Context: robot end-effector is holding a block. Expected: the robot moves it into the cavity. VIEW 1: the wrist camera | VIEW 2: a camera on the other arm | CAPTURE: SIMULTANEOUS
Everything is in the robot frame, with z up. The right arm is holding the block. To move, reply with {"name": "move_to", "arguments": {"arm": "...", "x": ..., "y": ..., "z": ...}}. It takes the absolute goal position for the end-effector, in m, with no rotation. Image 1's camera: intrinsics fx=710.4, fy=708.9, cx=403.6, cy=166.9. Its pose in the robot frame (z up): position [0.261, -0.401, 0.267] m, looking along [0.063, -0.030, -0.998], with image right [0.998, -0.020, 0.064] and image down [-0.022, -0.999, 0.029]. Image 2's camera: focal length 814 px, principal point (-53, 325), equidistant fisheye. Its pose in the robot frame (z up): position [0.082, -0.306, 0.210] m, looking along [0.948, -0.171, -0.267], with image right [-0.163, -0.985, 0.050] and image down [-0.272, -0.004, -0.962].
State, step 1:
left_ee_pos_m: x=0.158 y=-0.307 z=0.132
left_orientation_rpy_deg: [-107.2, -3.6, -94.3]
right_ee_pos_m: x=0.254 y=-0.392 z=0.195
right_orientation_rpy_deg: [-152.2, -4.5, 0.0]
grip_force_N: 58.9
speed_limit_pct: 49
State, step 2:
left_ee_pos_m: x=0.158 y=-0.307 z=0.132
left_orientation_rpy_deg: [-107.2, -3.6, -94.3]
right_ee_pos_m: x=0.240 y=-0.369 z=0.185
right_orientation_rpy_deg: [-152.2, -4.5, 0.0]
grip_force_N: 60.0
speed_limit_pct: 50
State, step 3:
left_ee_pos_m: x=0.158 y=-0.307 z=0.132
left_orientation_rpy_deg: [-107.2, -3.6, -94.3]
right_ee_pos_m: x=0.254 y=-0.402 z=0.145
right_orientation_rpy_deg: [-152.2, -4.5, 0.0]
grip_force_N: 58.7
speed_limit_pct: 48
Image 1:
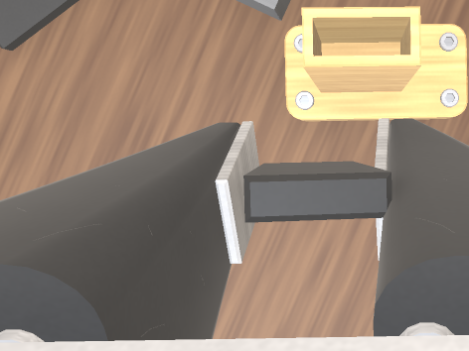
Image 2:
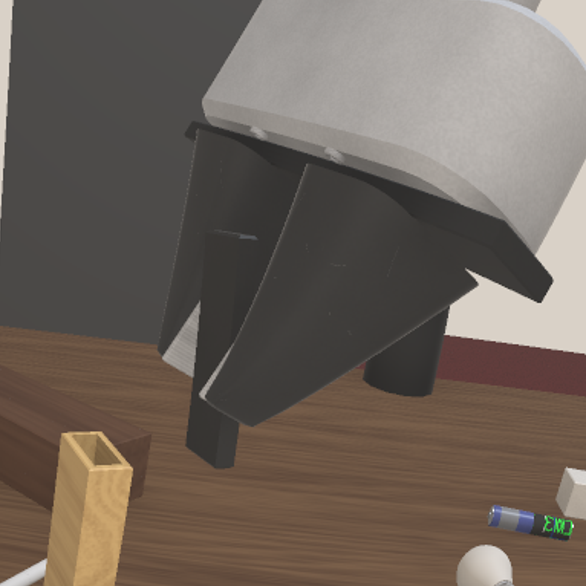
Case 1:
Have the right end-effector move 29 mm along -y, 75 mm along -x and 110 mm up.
{"name": "move_to", "arguments": {"arm": "right", "x": 0.179, "y": -0.431, "z": 0.255}}
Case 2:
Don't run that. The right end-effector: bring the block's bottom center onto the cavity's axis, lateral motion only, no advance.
{"name": "move_to", "arguments": {"arm": "right", "x": 0.265, "y": -0.375, "z": 0.145}}
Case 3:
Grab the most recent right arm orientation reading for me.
[-152.2, -4.5, 0.0]
